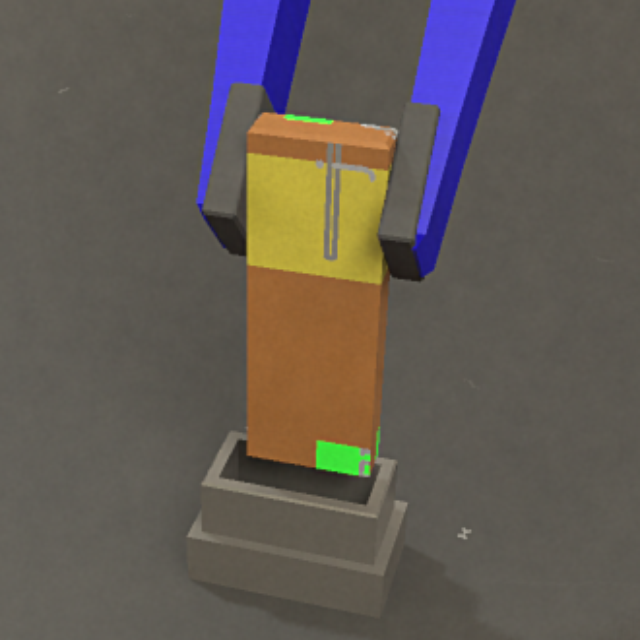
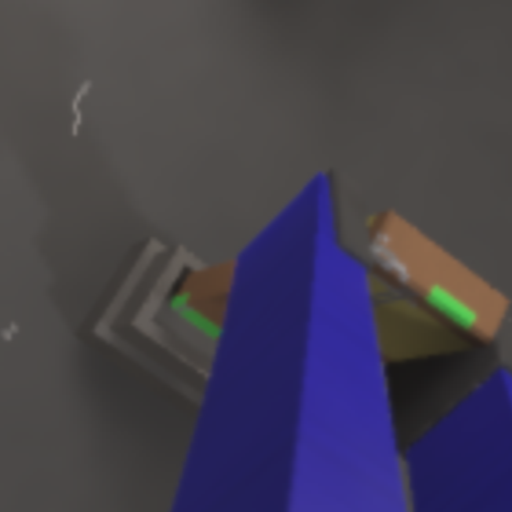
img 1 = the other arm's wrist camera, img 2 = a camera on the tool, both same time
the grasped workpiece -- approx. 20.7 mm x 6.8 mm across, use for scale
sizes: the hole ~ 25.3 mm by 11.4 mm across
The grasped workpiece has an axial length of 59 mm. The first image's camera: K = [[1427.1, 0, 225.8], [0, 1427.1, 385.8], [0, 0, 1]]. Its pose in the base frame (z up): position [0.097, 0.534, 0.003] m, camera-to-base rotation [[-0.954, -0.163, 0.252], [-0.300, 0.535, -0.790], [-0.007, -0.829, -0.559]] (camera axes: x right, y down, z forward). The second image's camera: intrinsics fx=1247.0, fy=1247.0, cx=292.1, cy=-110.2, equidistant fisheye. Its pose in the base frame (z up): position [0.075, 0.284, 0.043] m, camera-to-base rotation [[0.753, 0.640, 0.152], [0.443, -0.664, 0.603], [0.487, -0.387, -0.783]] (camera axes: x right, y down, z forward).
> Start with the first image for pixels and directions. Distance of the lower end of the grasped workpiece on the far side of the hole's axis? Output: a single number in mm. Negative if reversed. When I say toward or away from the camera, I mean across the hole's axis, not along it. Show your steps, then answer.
The first image: tip at (312, 457), hole at (300, 471)
The second image: tip at (228, 326), hole at (228, 335)
Let g be the gap along the axis, d the offset away from the first image's camera, and s the offset to the right in the first image
s ≈ 1.9 mm
In the first image it looks 2.3 mm out along the axis: 0.79 g + 0.61 d = 2.3
In the second image it looks -1.4 mm across the axis (down is positive): 0.87 d - 0.5 s = -1.4
Solving: g = 3.3 mm, d = -0.5 mm
=> -0.5
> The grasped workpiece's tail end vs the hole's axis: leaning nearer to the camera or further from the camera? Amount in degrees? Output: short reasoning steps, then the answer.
If it were straight, the grasped workpiece would be seen about 53° from end-on
It's seen about 53° from end-on
Its tail end leans 53 - 53 = 0°
=> 0 degrees
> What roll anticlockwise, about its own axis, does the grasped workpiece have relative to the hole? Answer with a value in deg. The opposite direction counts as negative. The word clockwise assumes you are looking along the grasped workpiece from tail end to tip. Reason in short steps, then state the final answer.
Across its tip, its midline runs from (256, 447) to (369, 467)
Matched to the hole, that would run from (256, 447) to (369, 467)
So it's rolled about 0°
=> 0
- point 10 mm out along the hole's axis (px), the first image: (301, 422)
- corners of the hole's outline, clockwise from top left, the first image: (238, 438), (381, 464), (366, 505), (218, 477)
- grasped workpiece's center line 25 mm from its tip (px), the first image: (316, 329)
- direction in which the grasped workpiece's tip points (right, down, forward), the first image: [0.01, 0.83, 0.56]
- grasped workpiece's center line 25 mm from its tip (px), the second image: (305, 310)
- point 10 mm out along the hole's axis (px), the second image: (256, 329)
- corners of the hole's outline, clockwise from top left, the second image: (185, 263), (301, 348), (271, 404), (150, 320)
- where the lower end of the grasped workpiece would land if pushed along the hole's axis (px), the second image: (219, 328)
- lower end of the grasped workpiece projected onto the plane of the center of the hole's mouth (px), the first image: (311, 473)
